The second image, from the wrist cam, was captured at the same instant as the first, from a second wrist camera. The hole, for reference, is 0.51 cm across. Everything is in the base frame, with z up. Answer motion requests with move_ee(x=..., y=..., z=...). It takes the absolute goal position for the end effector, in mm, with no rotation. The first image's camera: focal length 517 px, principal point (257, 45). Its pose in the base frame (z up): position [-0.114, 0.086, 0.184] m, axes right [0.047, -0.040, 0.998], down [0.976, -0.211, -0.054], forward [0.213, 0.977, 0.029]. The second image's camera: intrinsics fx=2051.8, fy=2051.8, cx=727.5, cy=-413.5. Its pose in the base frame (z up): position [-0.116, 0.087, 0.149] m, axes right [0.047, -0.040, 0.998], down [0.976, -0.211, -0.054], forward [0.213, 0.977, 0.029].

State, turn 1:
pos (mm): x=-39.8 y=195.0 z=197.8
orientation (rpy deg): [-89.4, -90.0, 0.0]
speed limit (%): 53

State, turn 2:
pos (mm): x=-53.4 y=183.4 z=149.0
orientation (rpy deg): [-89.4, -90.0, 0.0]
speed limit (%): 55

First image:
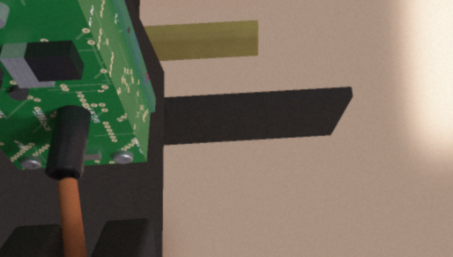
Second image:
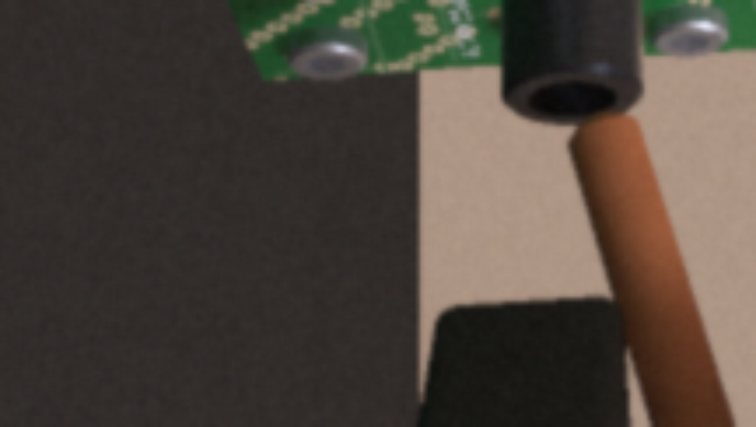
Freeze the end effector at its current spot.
move_ee(x=-53.4, y=183.4, z=149.0)
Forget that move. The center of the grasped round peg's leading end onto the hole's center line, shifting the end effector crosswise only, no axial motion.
move_ee(x=-52.2, y=184.4, z=147.4)
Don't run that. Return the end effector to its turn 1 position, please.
move_ee(x=-39.8, y=195.0, z=197.8)
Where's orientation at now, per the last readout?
[-89.4, -90.0, 0.0]
